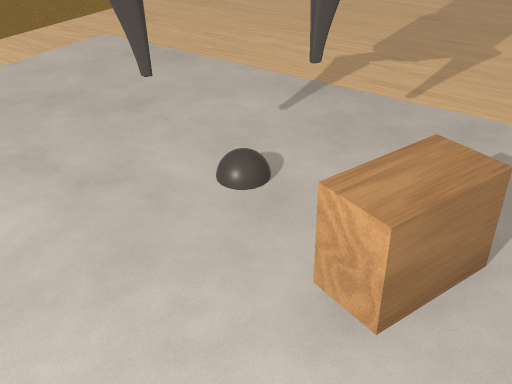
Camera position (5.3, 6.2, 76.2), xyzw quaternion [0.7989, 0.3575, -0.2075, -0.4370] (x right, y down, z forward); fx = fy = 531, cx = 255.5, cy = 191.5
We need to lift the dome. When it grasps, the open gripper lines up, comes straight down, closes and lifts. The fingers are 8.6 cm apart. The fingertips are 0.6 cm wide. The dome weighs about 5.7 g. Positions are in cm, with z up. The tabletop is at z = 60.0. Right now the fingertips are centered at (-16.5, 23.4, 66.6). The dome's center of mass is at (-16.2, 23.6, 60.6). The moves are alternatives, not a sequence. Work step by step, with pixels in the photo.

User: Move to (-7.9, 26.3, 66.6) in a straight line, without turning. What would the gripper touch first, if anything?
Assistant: Path of the gripper's tip: (233, 68) to (397, 98)
Height above the table: 6.6 cm to 6.6 cm
Nothing is in the way.
Answer: Nothing

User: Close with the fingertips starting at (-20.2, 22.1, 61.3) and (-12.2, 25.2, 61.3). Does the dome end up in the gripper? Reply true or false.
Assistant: Open fingertips: (182, 142) and (310, 172)
Their height above the table: 1.3 cm
Way in: clear.
The fingers overlap it by 0.4 cm from their tips.
They meet a corner or a slope.
That's too steep for friction to hold.
Answer: false
